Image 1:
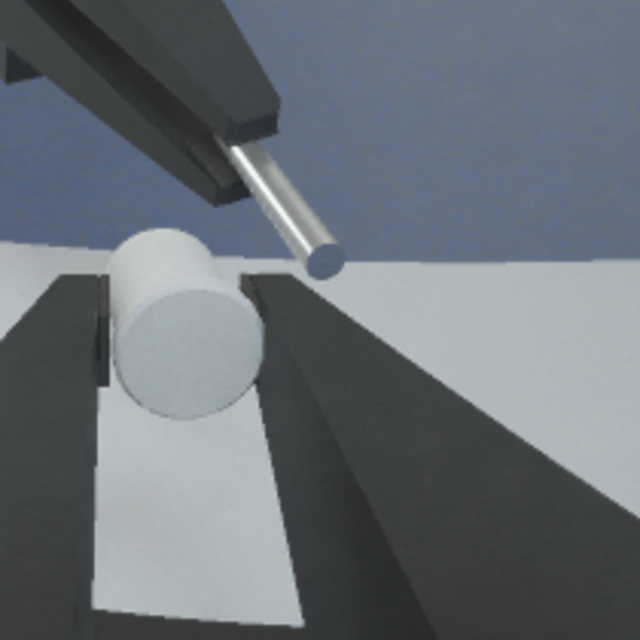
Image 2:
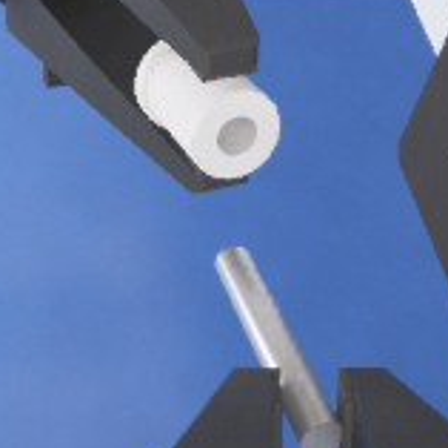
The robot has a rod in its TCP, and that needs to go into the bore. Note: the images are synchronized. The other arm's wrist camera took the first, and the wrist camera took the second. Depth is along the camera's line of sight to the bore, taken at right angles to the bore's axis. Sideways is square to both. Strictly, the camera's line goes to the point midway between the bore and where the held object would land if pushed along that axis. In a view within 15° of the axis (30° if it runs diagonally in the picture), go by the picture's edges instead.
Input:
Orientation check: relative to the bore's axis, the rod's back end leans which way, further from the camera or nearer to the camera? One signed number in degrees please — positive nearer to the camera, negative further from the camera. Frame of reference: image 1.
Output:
10.9
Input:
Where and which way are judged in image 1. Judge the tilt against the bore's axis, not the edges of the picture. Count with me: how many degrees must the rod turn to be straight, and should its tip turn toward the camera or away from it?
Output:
10.9 degrees, toward the camera.
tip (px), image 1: [325, 262]
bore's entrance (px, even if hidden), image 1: [160, 281]
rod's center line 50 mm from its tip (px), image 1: [243, 149]
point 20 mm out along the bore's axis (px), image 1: [144, 243]
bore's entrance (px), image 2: [237, 136]
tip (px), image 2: [233, 262]
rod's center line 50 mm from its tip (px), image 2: [304, 404]
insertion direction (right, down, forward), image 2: [-0.43, -0.35, 0.83]
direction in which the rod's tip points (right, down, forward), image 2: [-0.27, -0.30, 0.92]
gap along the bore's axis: 0.0011 m
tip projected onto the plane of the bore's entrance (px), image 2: [230, 259]
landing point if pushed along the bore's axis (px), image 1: [327, 264]
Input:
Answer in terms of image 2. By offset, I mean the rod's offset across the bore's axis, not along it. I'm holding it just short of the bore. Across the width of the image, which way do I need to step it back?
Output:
To the right.
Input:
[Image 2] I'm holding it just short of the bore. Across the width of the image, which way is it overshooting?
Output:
To the left.
